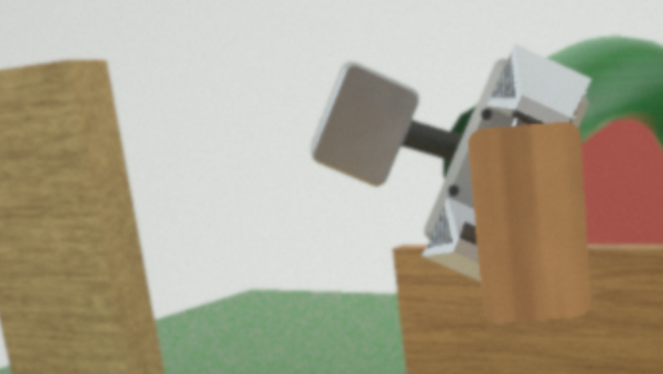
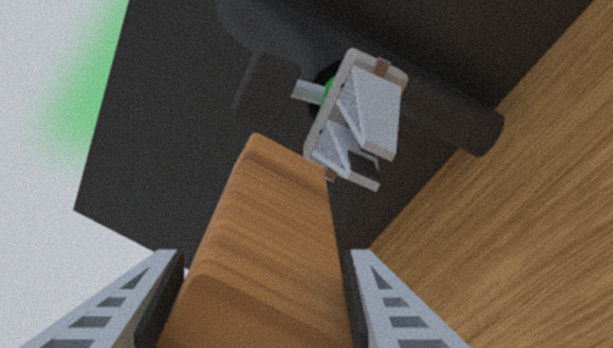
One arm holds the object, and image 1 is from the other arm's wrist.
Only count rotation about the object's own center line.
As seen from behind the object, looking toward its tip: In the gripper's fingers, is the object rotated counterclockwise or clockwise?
Clockwise
